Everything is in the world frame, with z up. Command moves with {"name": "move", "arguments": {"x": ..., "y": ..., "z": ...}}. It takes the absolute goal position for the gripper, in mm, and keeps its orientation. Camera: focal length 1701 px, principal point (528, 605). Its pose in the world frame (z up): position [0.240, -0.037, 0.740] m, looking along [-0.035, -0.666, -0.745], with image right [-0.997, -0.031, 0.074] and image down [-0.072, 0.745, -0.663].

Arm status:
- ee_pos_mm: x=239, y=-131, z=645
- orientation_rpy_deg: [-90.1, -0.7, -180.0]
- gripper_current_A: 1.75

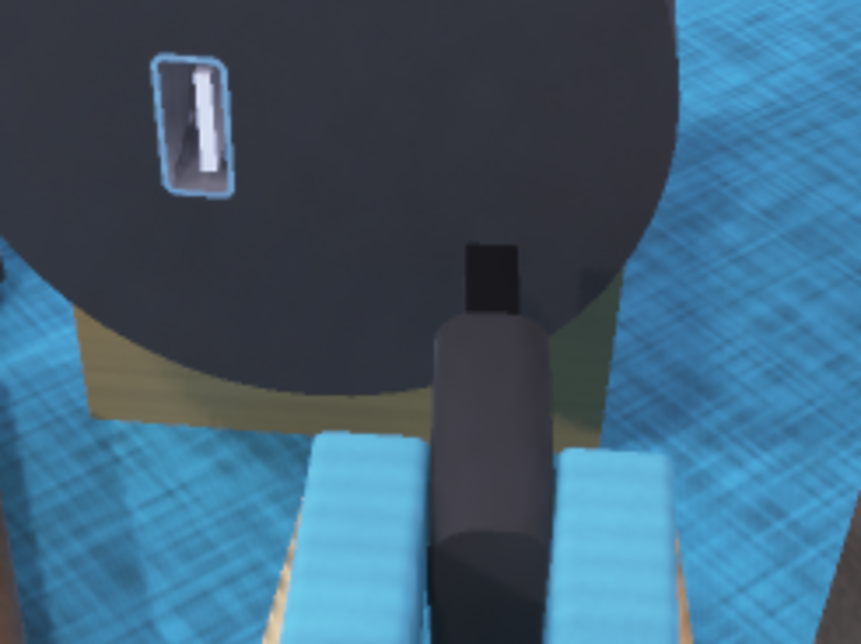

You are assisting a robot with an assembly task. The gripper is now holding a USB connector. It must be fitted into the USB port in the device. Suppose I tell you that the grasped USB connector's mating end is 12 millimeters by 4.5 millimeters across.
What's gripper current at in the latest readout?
1.75 A

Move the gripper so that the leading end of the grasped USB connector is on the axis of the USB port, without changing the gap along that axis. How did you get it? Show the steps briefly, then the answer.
Now at x=239, y=-131, z=645
Move by x=26, y=0, z=10
x: 239 + 26 = 265
y: -131 + 0 = -131
z: 645 + 10 = 655
Answer: {"name": "move", "arguments": {"x": 265, "y": -131, "z": 655}}
